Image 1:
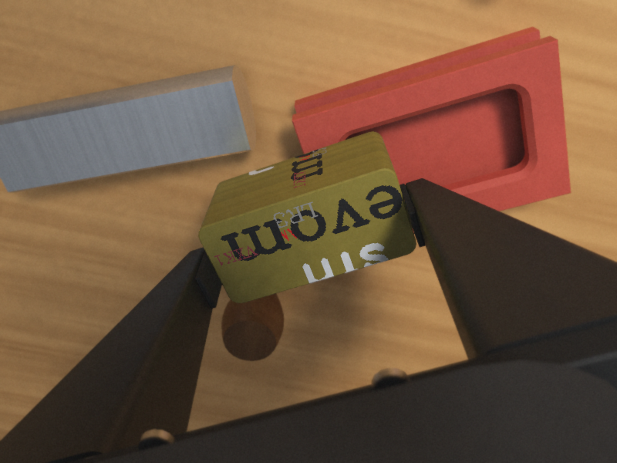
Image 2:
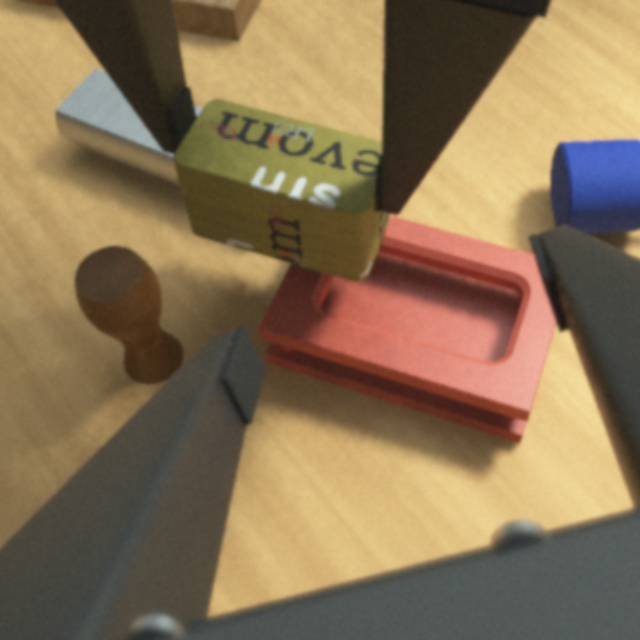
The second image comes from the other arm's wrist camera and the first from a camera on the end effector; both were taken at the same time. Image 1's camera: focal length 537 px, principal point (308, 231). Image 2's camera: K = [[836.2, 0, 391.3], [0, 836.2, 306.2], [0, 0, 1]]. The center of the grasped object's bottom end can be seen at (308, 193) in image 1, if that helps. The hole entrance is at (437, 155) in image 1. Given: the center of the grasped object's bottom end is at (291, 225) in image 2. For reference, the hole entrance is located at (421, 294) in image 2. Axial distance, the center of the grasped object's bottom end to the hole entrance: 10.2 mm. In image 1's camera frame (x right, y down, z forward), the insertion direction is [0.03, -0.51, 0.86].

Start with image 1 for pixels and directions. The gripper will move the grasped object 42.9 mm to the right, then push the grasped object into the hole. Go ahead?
No. Tilt the grasped object's back end 2.2 degrees away from the viewer, pivoting on its leading end. Then make that move, and slide it straight in.
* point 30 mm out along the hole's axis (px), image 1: (456, 197)
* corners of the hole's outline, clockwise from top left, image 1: (339, 139), (522, 86), (532, 171), (362, 216)
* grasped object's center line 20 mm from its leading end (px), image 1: (307, 222)
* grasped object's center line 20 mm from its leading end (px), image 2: (286, 181)
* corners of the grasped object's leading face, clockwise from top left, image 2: (225, 172), (390, 217), (363, 283), (189, 233)
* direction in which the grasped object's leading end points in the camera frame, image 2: [-0.04, 0.54, 0.84]
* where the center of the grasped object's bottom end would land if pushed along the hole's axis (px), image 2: (294, 245)
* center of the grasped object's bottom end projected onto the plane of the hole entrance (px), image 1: (309, 180)
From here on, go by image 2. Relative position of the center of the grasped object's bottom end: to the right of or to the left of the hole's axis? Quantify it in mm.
37.4 mm left
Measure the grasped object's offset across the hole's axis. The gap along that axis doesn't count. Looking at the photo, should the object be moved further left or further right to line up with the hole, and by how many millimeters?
Further right, 37.4 mm
